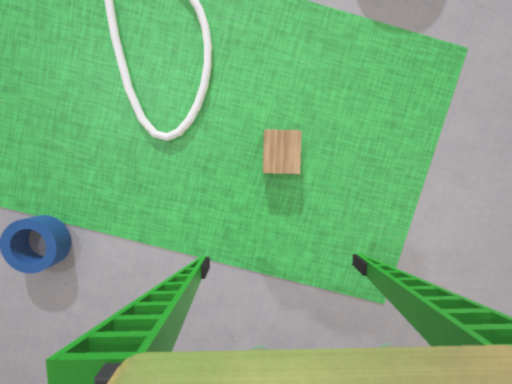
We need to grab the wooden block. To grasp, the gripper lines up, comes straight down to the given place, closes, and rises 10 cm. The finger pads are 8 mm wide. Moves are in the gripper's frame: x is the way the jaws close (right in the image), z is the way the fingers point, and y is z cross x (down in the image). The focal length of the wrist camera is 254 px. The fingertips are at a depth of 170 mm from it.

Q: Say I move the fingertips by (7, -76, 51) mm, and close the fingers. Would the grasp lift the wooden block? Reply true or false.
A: false
